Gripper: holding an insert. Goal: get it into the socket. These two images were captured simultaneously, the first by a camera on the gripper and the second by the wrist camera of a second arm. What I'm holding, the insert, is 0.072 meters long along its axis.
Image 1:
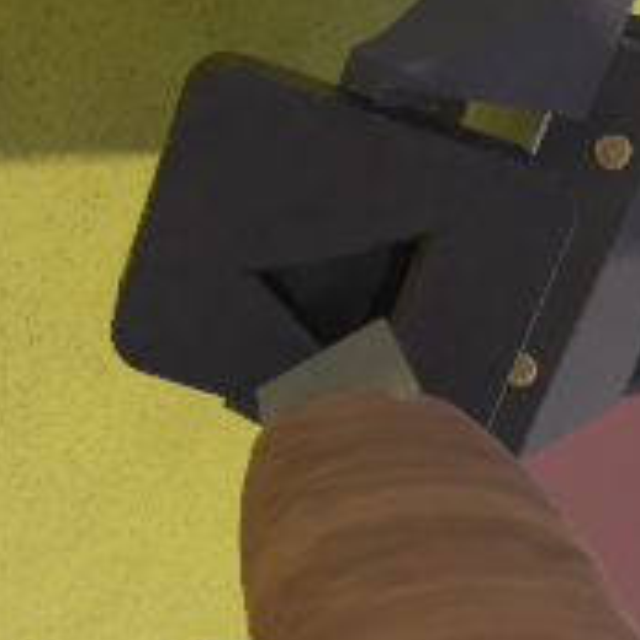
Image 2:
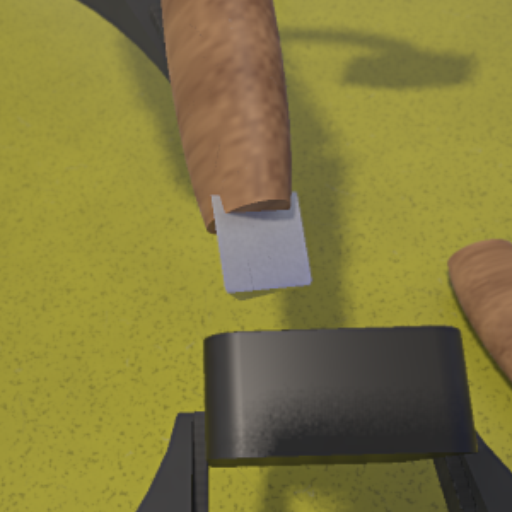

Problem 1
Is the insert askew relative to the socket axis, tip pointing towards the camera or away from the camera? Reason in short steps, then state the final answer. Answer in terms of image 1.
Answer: If it were straight, the insert would be seen about 20° from end-on
It's seen about 31° from end-on
Its rear end leans 31 - 20 = 11° away from the camera, so its tip points towards the camera
So: towards
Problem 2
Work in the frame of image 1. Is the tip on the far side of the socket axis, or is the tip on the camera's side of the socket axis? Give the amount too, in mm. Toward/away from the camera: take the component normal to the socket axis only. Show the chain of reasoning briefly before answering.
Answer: Image 1: tip at (338, 382), socket at (346, 304)
Image 2: tip at (259, 293), socket at (296, 356)
Let g be the gap along the axis, d the offset away from image 1's camera, and s the offset to the right in image 1
s ≈ -3.1 mm
In image 1 it looks 7.4 mm out along the axis: 0.3 g + 0.95 d + 0.03 s = 7.4
In image 2 it looks 10.6 mm out along the axis: 0.98 g + 0.12 d + 0.13 s = 10.6
Solving: g = 10.7 mm, d = 4.5 mm
So: 4.5 mm to the far side
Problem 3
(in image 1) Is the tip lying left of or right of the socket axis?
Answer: left
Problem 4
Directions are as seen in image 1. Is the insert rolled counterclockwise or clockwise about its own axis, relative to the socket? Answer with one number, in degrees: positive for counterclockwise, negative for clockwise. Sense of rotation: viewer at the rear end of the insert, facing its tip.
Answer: 20
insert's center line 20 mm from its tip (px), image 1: (380, 487)
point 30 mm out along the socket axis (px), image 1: (377, 400)
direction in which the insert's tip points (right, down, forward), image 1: [-0.08, -0.46, 0.88]
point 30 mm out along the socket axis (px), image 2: (285, 184)
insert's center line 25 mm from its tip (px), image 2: (235, 148)
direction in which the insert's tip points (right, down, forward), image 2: [0.14, 0.98, -0.15]
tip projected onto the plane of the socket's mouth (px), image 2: (262, 357)
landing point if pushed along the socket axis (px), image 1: (329, 350)
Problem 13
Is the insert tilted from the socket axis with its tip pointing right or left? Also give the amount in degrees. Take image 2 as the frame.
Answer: 6° right
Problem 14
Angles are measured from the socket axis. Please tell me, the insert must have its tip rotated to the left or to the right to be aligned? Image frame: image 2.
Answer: To the left.
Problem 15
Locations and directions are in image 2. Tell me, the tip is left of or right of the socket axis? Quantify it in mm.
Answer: 5.5 mm left
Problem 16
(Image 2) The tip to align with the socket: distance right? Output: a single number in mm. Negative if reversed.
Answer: 5.5
